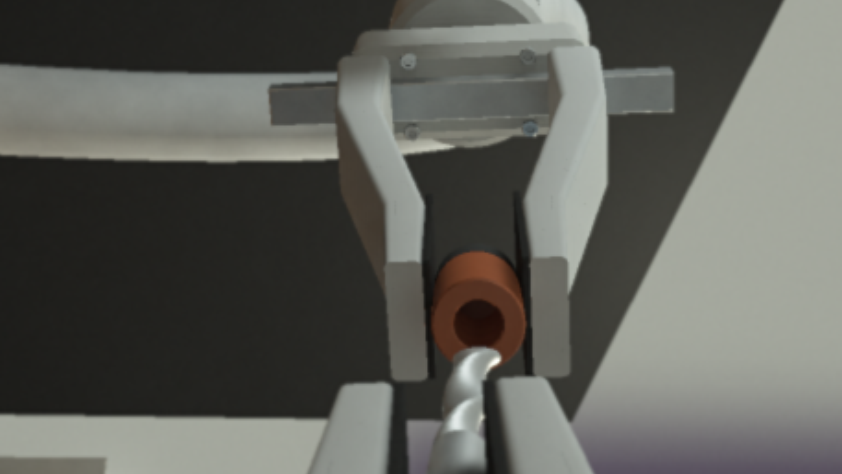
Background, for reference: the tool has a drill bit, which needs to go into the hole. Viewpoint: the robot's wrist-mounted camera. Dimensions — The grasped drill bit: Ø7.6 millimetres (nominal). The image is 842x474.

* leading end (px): [476, 358]
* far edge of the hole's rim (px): [479, 349]
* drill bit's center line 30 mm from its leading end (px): [464, 436]
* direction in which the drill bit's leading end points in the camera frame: [0.11, -0.05, 0.99]
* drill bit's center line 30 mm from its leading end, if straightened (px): [479, 439]
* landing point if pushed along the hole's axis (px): [476, 333]
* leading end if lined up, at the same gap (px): [479, 349]
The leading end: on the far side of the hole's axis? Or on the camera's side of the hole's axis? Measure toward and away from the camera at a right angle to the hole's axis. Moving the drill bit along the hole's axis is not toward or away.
far side
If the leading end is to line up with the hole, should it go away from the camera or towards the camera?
towards
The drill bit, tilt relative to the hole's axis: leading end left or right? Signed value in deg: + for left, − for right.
-4
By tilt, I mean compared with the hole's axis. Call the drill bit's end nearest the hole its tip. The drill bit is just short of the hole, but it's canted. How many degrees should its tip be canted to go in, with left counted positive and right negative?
+4°
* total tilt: 4°
